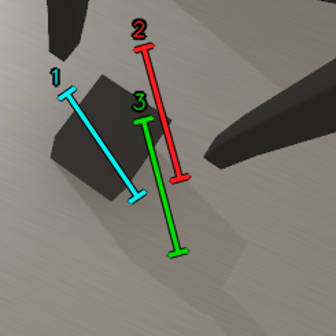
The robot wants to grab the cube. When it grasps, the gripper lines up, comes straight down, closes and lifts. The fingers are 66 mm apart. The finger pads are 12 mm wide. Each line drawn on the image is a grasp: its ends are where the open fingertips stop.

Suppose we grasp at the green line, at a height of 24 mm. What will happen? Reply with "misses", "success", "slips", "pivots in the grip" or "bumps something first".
bumps something first
